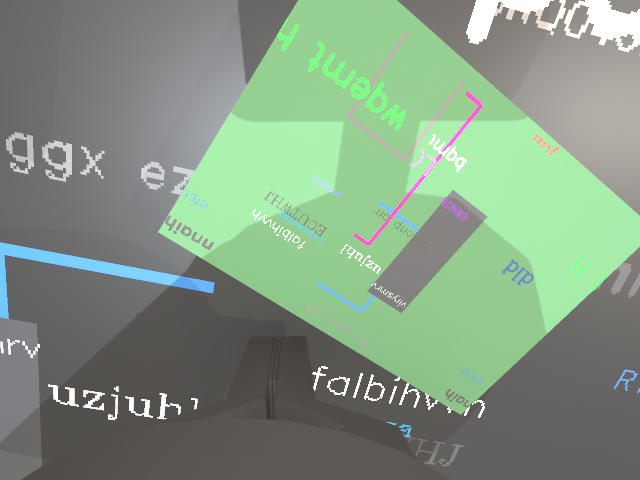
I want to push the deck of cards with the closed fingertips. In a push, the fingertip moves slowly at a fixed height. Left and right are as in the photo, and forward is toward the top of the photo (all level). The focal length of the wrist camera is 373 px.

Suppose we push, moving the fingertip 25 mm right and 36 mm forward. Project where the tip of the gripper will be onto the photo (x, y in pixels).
[366, 257]

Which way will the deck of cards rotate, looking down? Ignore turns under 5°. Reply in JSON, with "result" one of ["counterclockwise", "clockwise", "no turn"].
{"result": "no turn"}

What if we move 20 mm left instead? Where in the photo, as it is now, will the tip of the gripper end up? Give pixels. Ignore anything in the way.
[212, 367]
